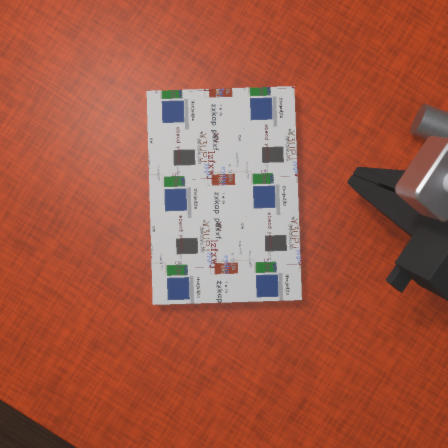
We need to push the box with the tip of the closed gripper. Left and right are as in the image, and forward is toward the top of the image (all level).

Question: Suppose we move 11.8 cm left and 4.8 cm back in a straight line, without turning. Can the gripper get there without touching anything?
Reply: Yes.
